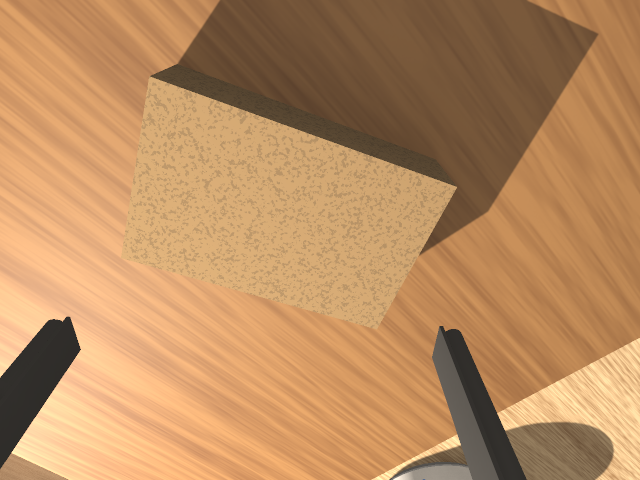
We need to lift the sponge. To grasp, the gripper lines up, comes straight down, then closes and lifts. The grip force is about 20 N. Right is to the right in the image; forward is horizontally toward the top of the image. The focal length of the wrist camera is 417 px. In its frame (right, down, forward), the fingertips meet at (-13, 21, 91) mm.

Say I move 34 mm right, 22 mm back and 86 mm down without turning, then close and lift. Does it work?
No.
